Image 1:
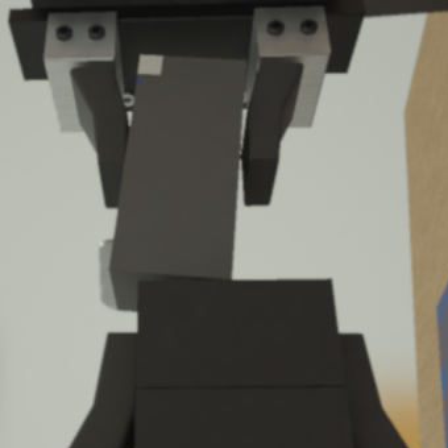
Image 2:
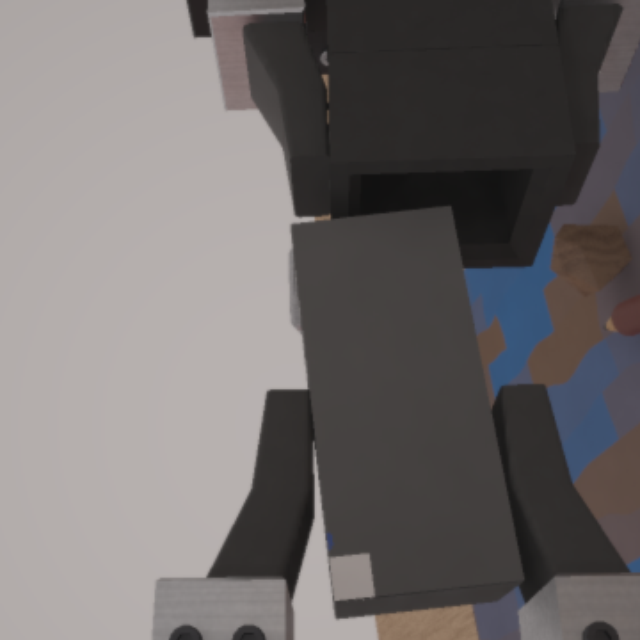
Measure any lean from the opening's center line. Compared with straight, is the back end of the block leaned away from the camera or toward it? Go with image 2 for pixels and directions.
Away from the camera

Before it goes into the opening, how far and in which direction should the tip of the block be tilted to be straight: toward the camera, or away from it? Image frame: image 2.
3° away from the camera

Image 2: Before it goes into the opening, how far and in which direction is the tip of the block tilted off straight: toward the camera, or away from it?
3° toward the camera

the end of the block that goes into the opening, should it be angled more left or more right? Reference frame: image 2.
right

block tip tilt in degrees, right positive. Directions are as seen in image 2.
-5

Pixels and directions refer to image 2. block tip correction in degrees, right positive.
5

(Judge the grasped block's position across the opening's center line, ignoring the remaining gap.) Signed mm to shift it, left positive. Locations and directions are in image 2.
-12.4 mm

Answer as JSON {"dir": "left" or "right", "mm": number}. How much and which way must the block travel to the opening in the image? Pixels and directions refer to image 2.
{"dir": "right", "mm": 12.4}

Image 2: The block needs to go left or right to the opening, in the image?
Right
